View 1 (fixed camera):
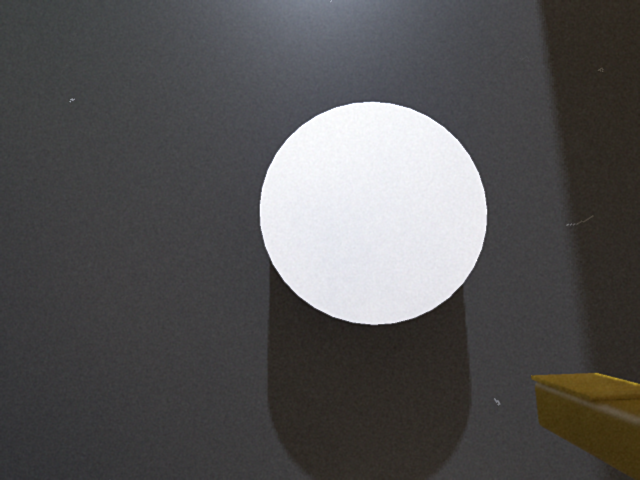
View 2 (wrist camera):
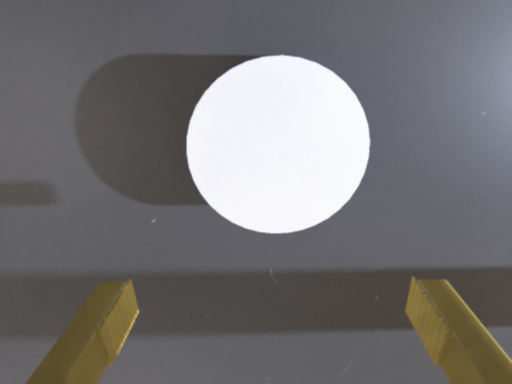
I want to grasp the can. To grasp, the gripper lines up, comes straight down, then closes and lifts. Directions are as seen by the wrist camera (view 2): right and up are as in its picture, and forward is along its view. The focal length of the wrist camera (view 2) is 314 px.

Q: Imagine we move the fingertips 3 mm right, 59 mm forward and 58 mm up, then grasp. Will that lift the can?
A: Yes

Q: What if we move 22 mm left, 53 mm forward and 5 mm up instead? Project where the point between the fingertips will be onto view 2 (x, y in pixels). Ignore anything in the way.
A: (222, 250)

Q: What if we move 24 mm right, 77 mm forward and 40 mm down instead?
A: (304, 318)

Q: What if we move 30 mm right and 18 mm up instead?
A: (355, 243)
